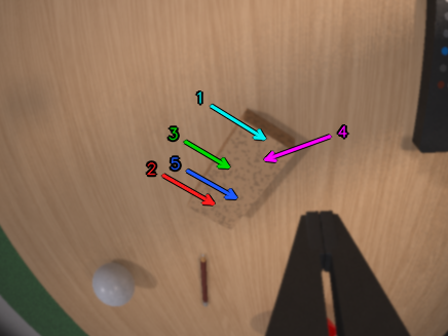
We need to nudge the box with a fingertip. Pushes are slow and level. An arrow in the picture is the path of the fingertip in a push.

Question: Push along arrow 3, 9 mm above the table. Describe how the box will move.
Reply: It slides along with almost no turn.
